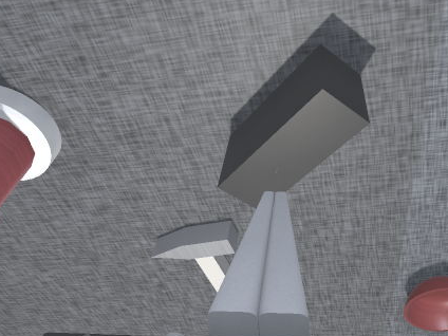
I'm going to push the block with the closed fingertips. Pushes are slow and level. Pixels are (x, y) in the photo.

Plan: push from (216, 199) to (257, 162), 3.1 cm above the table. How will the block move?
It slides along with almost no turn.
